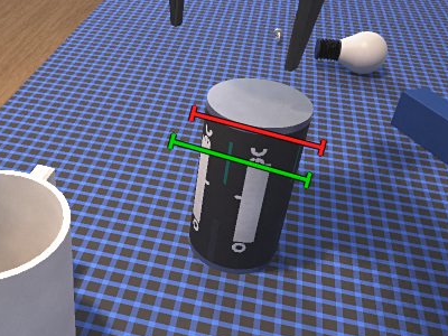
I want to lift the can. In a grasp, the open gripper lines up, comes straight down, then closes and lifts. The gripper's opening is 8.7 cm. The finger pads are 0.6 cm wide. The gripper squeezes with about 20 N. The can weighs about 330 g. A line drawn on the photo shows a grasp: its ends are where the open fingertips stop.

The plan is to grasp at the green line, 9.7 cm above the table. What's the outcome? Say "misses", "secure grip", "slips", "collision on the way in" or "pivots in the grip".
slips
